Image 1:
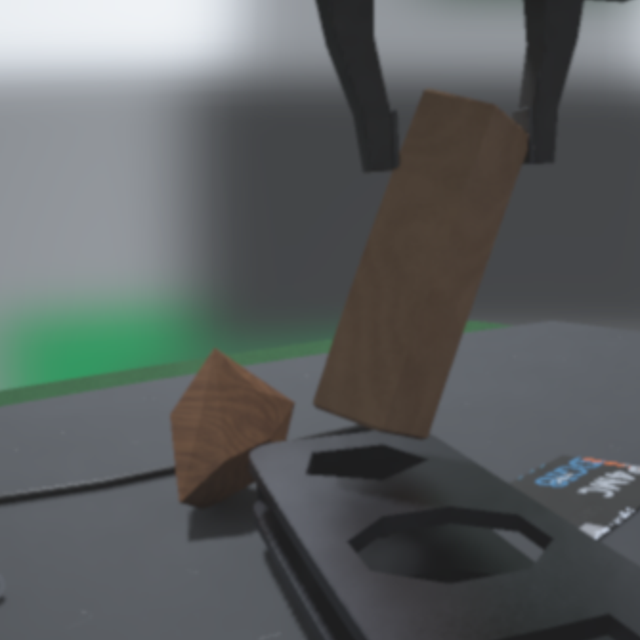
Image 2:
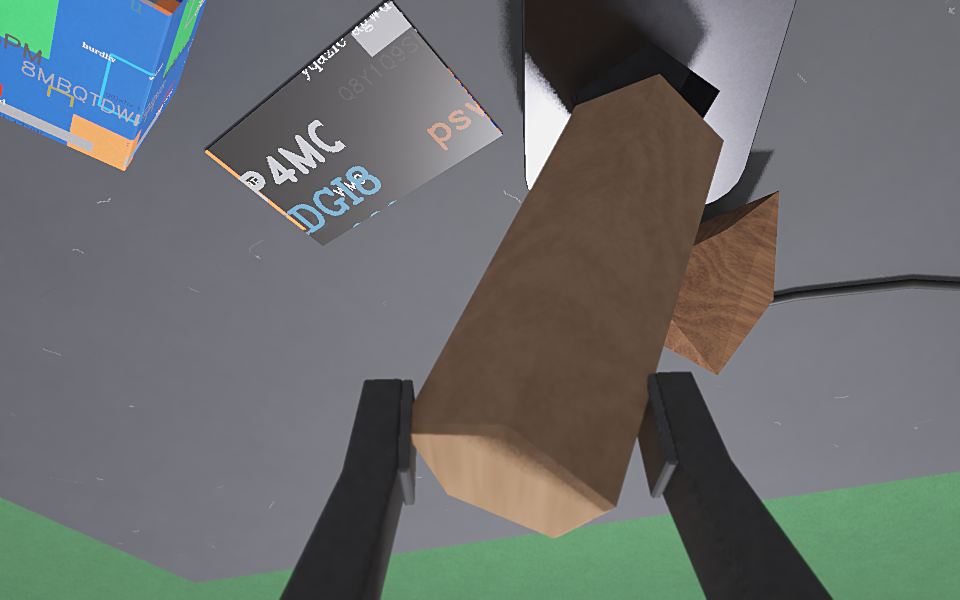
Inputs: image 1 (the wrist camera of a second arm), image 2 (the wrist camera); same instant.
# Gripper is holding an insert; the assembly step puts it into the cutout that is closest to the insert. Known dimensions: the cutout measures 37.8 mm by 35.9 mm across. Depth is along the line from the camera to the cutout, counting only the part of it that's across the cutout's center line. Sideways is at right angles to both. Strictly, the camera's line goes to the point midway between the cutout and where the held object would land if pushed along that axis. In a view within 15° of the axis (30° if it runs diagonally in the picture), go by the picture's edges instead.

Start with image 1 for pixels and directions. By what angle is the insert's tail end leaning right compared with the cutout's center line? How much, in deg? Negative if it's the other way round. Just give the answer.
20
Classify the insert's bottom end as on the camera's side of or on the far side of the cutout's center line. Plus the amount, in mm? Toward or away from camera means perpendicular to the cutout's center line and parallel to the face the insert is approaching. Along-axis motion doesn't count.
Camera's side, 1 mm
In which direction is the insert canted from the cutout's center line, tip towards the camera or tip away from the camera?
Towards
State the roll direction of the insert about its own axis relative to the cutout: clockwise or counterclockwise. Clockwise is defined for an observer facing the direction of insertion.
Clockwise
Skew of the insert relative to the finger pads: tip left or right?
Left
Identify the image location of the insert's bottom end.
(365,421)
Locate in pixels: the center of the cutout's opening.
(362,461)
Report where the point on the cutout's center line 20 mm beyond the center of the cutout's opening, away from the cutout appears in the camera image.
(359,395)
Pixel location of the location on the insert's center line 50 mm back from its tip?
(420,258)
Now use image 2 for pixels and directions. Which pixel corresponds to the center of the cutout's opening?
(641,115)
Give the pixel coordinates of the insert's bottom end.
(644,139)
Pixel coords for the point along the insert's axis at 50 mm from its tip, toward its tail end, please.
(584,282)
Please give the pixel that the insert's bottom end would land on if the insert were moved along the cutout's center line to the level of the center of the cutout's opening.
(637,112)
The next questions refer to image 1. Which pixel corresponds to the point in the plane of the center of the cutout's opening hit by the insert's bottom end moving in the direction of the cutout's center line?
(366,461)
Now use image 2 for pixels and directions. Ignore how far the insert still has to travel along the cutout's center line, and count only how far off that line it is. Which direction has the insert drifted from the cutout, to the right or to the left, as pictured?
It has drifted to the left.
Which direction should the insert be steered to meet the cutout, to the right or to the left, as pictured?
It should be steered to the right.
